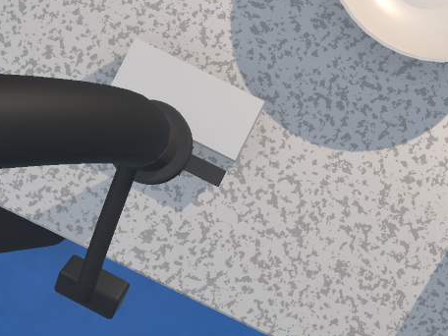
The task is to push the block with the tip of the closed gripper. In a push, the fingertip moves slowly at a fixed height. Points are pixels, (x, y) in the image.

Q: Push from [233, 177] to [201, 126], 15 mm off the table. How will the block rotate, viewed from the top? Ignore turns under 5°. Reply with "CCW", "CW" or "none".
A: CCW
